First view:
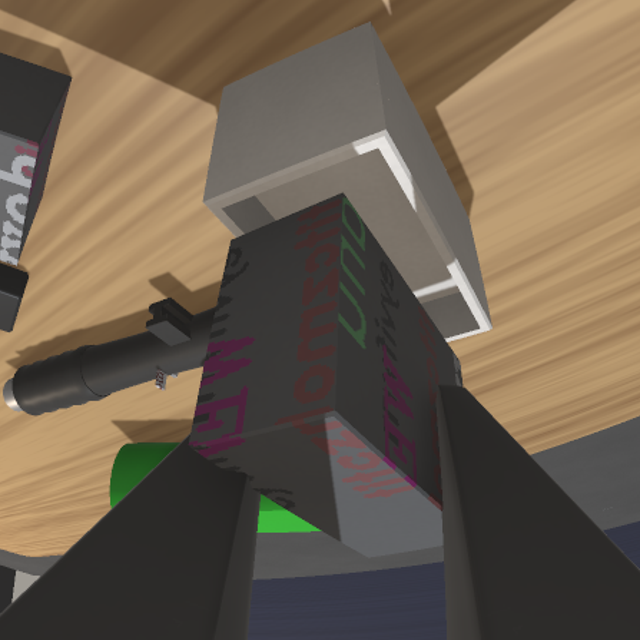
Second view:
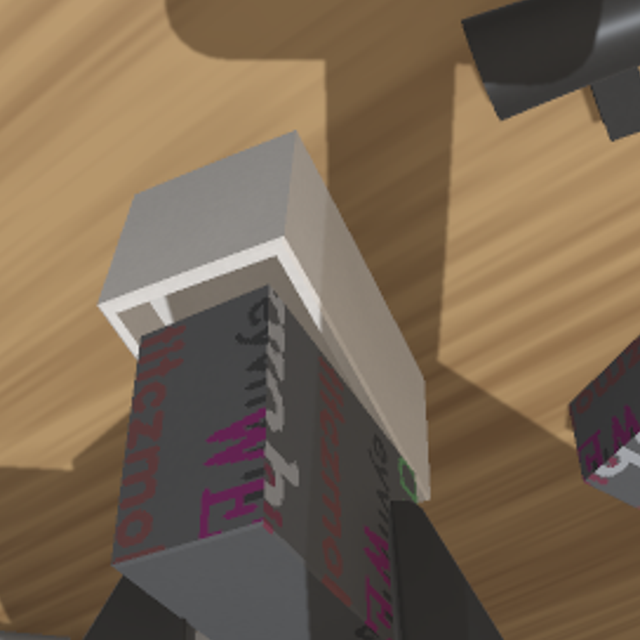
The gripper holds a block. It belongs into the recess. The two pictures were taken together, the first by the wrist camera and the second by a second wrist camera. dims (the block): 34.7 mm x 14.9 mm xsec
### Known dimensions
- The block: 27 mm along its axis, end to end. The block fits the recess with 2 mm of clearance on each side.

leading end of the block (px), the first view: (358, 306)
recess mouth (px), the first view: (370, 277)
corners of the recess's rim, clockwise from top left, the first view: (221, 208), (378, 147), (480, 328), (364, 360)
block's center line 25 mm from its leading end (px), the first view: (355, 487)
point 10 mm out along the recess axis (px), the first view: (375, 345)
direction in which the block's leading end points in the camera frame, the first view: [0.03, -0.70, 0.72]
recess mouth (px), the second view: (275, 412)
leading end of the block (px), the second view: (288, 408)
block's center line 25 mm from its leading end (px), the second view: (288, 614)
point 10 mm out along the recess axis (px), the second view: (269, 478)
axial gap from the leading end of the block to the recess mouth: 2.3 mm
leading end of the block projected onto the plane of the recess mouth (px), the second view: (290, 393)
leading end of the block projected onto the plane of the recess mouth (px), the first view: (357, 291)

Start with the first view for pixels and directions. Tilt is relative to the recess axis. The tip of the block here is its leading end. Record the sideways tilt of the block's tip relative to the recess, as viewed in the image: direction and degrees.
Right, 2.8°

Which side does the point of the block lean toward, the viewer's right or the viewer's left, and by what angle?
The viewer's right, 2.8°

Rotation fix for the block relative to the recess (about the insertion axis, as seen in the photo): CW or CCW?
CW

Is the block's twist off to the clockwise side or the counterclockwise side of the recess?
counterclockwise

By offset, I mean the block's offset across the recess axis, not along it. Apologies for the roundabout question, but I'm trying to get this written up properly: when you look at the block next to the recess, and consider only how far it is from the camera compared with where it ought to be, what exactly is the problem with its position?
It's too far from the camera

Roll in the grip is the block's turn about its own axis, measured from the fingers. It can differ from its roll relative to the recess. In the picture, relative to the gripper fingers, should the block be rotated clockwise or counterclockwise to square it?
It should be rotated clockwise.

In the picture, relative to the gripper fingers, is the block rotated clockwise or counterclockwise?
It's rotated counterclockwise.

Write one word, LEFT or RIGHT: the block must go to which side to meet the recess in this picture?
RIGHT

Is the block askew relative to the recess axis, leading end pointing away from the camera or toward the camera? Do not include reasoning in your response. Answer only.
away

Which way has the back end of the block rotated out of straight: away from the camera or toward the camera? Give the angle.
Toward the camera, 6.7°

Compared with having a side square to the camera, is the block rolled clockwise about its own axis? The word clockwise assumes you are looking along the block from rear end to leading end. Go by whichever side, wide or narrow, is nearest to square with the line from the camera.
no

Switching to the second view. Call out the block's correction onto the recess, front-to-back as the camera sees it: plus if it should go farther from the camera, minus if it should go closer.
+3.1 mm

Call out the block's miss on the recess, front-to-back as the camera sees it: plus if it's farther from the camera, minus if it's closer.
-3.1 mm
